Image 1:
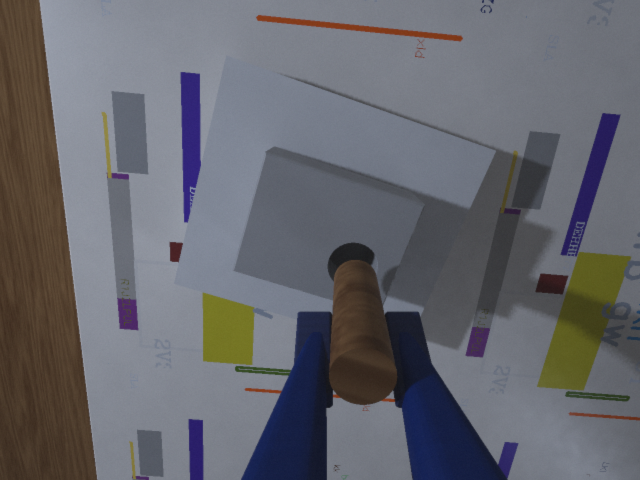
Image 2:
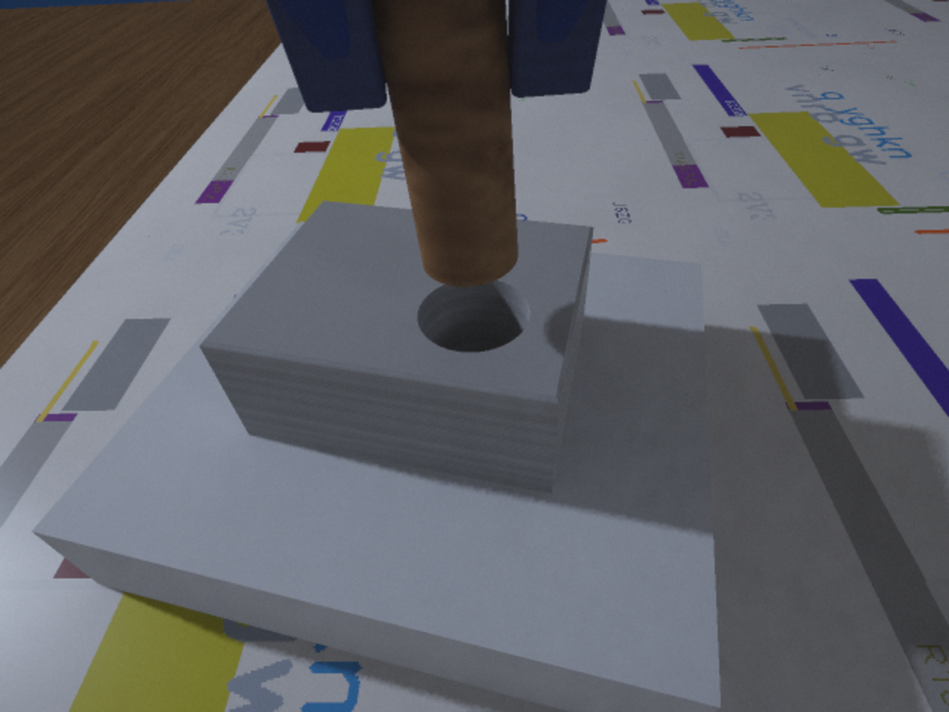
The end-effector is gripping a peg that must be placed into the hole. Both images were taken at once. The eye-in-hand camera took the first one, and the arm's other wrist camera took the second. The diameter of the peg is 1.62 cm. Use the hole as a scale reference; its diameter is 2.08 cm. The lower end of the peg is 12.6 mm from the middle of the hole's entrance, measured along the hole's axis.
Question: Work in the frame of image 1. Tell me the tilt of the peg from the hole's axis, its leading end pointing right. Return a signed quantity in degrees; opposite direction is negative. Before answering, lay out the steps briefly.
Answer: Leading end at (355, 279)
50 mm back along its center line: (361, 361)
If it were straight, that would be at (370, 361)
The difference has a component of 8.2 px left
At about 3.95 px/mm, that's 8.2 / 3.95 = 2.1 mm
Its rear end leans asin(2.1 / 50) = 2° that way, so its leading end points right
Answer: 2
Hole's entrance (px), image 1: (352, 266)
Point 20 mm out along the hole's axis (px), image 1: (356, 287)
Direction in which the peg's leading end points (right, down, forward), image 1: [0.04, -0.30, 0.95]
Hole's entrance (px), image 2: (473, 312)
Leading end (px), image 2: (470, 256)
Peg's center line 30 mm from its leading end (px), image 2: (446, 68)
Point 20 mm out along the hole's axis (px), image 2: (466, 217)
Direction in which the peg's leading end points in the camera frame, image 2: [0.09, 0.71, 0.70]
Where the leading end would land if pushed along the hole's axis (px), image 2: (474, 313)
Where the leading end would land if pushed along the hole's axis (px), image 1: (353, 266)
